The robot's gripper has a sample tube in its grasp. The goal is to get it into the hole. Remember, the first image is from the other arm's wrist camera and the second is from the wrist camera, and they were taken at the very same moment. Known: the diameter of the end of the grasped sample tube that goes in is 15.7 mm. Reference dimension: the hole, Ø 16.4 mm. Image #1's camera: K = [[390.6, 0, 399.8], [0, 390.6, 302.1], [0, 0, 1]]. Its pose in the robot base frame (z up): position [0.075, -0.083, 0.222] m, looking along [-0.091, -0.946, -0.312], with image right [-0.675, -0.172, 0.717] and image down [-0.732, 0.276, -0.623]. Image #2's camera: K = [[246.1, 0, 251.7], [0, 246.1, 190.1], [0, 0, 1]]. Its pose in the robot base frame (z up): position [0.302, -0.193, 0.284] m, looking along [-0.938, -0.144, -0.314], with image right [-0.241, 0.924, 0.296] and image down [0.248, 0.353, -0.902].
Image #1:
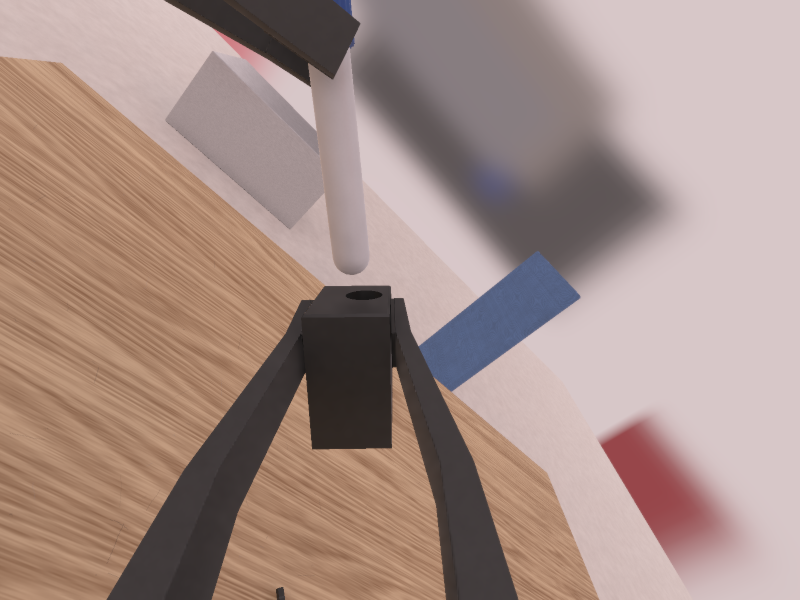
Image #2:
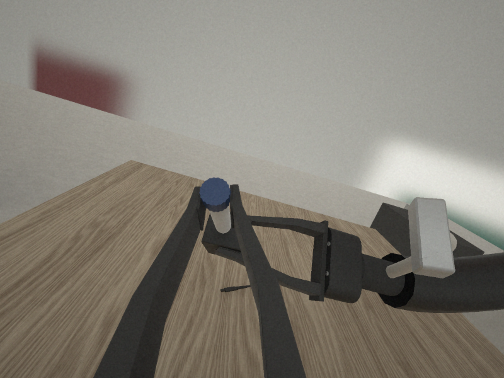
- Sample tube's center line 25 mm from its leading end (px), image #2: [222, 220]
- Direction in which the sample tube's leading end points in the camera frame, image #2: [-0.05, 0.37, 0.93]
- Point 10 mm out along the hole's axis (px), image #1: [363, 273]
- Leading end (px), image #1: [353, 274]
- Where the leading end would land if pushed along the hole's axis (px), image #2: [224, 229]
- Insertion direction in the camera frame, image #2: [-0.02, 0.43, 0.90]

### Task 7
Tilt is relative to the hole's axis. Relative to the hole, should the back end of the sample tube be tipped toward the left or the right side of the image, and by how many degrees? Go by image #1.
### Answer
Toward the right side, 4 degrees

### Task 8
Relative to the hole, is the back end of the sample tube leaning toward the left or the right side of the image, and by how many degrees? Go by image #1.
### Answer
Toward the left side, 4 degrees
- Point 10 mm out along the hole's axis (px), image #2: [223, 222]
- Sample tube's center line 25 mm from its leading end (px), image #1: [346, 215]
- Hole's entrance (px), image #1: [364, 295]
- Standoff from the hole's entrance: 10.0 mm
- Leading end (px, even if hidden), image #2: [223, 227]
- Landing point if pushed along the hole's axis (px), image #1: [354, 296]
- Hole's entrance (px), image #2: [223, 225]
